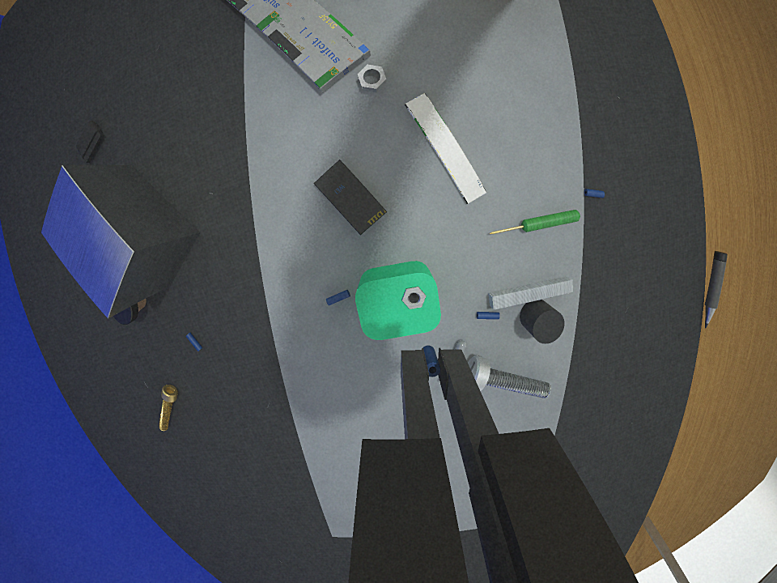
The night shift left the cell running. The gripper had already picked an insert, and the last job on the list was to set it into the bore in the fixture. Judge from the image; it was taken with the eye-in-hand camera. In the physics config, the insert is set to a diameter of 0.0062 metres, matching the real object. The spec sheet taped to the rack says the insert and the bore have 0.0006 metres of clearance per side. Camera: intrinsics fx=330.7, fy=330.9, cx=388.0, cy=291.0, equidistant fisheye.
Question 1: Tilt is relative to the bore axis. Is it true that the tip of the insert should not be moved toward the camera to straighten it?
No
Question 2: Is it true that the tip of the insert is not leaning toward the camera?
Yes
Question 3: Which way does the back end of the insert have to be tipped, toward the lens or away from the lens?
Away from the lens
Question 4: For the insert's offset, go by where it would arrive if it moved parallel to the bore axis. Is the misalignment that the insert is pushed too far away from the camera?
No
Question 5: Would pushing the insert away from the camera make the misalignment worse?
No
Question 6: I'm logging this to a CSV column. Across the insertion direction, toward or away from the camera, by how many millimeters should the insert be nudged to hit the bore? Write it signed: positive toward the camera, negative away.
-3.0
